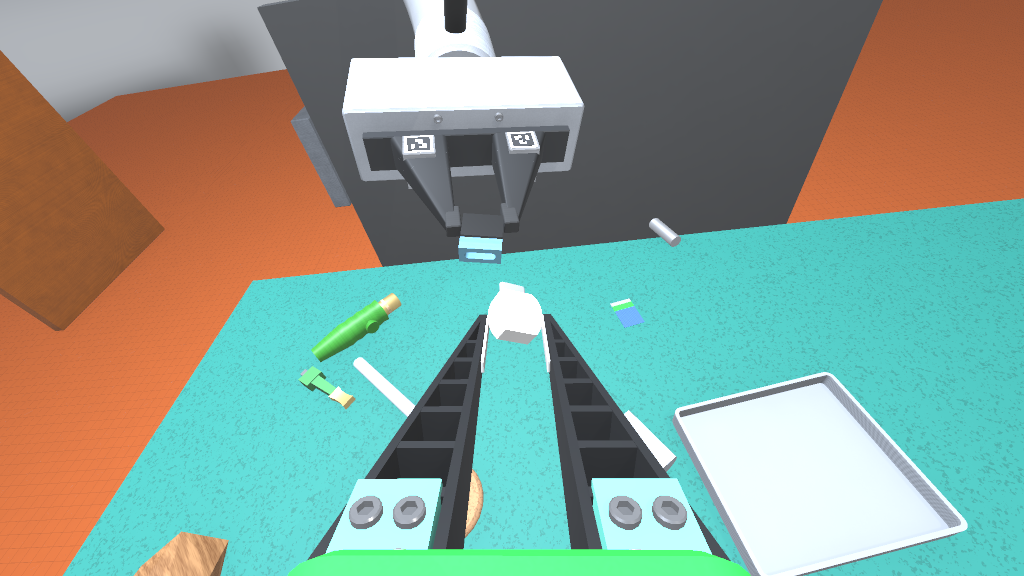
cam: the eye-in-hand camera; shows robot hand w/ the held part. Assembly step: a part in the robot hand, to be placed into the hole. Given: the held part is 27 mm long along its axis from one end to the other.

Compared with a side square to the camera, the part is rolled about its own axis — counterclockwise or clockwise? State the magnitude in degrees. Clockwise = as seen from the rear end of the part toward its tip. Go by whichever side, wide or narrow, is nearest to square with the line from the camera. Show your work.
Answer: Across its tip, its midline runs from (500, 282) to (523, 288)
Square to the camera, that would run from (499, 286) to (524, 284)
So it's rolled about 30° clockwise
So: Clockwise, 30°
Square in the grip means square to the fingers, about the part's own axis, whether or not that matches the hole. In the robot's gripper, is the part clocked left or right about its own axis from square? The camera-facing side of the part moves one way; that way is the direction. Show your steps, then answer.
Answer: Across its tip, its midline runs from (500, 282) to (523, 288)
Square in the fingers, that would run from (498, 286) to (524, 284)
So it's rolled about 27° right
So: Right
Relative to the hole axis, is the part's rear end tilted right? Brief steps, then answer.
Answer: Tip at (511, 285)
20 mm back along its center line: (515, 323)
If it were straight, that would be at (510, 323)
The difference has a component of 5.0 px right
At about 2.36 px/mm, that's 5.0 / 2.36 = 2.1 mm
Its rear end leans asin(2.1 / 20) = 6° that way, so its tip points left
So: Yes
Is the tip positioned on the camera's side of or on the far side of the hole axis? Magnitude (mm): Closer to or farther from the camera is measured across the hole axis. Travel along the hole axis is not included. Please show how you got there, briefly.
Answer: Tip at (511, 285), hole at (480, 256)
Gap along the axis ≈ 12.0 mm
Pushed straight in, it lands at (512, 265)
Its miss has a component of 7.1 px away from the camera
Scale that way ≈ 1.4 px/mm
Offset = 7.1 / 1.4 = 5.1 mm
So: Far side, 5.1 mm
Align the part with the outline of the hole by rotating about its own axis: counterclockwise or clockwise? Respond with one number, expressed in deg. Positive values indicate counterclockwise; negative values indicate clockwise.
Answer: 23
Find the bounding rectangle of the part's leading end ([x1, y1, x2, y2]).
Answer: [499, 281, 524, 289]
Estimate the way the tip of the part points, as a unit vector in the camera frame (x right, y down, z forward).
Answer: [-0.08, -0.79, 0.61]
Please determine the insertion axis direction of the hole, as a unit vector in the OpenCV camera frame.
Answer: [0.03, -0.79, 0.61]
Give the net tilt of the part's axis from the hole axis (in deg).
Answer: 6°
